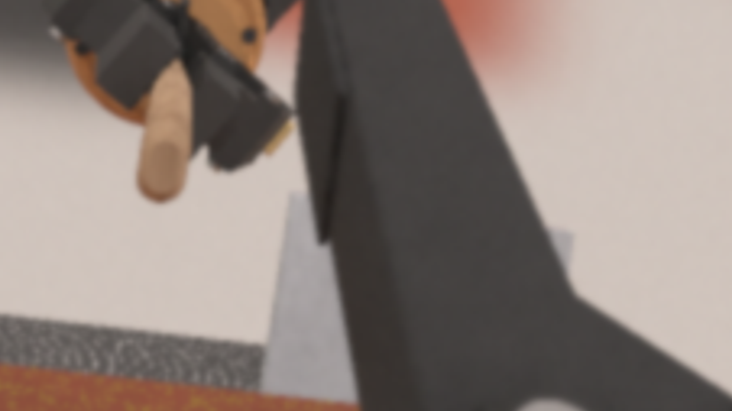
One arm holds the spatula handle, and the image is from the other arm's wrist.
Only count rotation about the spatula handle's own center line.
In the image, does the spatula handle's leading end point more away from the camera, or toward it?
Toward
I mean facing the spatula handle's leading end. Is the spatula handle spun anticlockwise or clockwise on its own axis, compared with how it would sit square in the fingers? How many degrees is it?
31.7° anticlockwise
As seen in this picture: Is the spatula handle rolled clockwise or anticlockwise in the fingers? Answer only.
Anticlockwise
